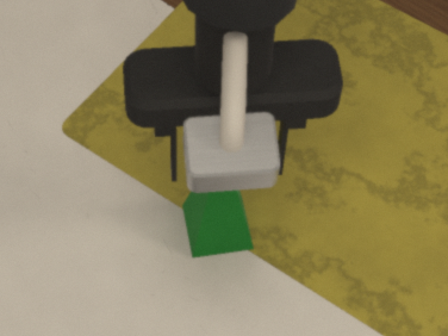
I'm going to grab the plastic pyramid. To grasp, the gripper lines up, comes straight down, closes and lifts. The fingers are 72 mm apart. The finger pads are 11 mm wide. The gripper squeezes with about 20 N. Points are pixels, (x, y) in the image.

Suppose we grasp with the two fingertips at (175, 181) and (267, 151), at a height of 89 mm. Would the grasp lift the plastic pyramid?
Yes
